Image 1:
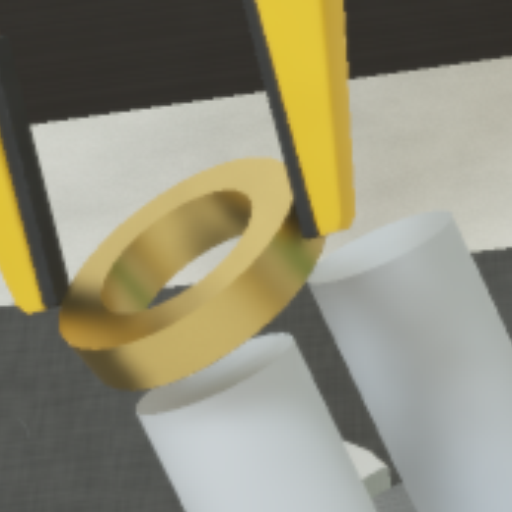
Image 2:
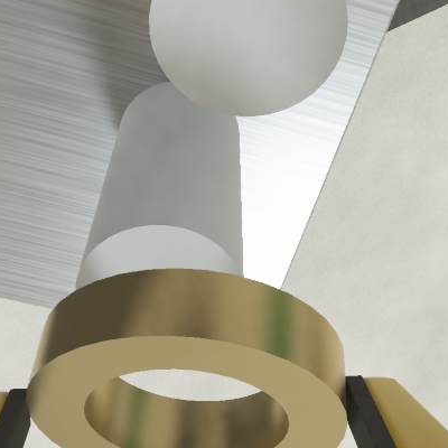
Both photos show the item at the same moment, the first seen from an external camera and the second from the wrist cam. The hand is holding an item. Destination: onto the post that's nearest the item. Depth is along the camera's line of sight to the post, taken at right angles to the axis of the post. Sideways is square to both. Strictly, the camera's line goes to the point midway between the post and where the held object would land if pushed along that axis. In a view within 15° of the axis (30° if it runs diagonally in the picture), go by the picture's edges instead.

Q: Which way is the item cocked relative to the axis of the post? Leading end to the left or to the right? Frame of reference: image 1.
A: right

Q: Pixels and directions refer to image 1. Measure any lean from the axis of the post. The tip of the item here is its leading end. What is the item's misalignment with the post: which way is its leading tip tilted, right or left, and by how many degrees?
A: Right, 12 degrees

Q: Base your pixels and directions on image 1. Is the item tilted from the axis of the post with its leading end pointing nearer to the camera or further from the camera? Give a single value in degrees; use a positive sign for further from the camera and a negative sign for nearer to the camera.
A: 14

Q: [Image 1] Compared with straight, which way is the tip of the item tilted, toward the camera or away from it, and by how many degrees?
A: Away from the camera, 14°

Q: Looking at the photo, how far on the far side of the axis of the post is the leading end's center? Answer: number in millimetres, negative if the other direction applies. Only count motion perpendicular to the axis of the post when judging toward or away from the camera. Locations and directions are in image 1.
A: -3

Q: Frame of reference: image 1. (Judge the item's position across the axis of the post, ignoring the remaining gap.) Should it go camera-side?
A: No.
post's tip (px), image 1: [214, 373]
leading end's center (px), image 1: [211, 293]
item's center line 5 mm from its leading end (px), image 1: [192, 269]
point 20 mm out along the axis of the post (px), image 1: [158, 256]
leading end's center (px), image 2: [193, 355]
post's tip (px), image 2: [160, 295]
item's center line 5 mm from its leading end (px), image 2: [189, 390]
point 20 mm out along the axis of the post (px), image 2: [147, 398]
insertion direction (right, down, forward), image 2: [-0.02, -0.43, 0.90]
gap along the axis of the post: 12 mm
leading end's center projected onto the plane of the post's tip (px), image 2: [196, 297]
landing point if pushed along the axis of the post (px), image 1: [245, 363]

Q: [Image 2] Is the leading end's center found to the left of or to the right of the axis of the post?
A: right

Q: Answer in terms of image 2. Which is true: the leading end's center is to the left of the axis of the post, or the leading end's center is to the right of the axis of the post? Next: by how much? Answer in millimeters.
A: right, 5 mm
